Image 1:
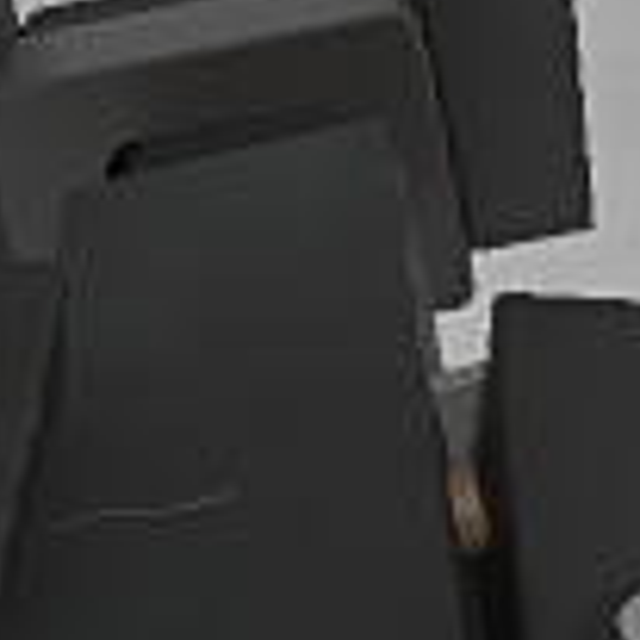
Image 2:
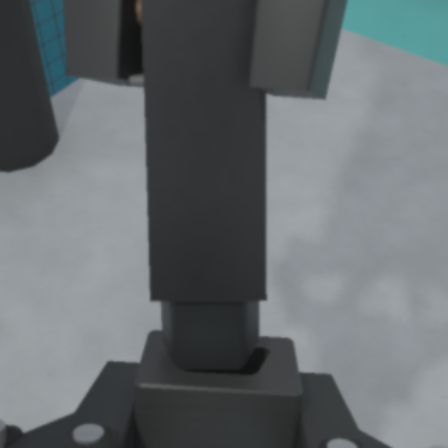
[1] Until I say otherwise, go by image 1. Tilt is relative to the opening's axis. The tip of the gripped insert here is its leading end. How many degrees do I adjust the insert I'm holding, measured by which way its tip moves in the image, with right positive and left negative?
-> 3°
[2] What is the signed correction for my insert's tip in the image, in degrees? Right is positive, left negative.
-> 3°
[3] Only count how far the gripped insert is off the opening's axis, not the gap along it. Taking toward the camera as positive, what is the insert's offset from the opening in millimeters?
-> 1.4 mm
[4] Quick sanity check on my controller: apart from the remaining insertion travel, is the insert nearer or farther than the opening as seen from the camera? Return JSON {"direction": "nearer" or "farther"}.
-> {"direction": "nearer"}
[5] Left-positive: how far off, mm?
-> -1.3 mm
